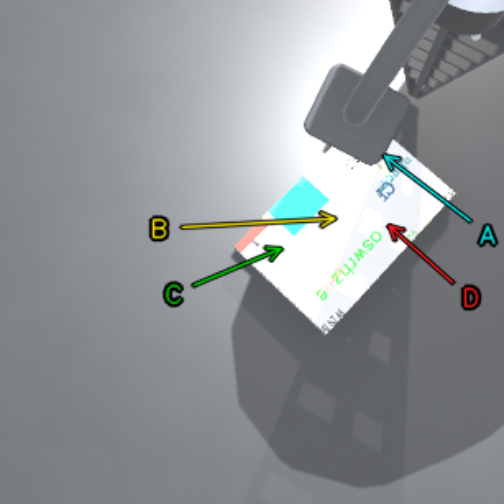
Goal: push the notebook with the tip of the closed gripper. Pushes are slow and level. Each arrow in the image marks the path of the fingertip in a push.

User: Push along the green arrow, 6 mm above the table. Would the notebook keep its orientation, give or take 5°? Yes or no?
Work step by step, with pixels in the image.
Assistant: The push goes from (193, 285) to (280, 248).
In the image, it goes mostly right.
The center of mass is at (345, 221).
The push's line passes through the center of mass.
Pushing right, through the center of mass, slides it with almost no turn.
Answer: Yes
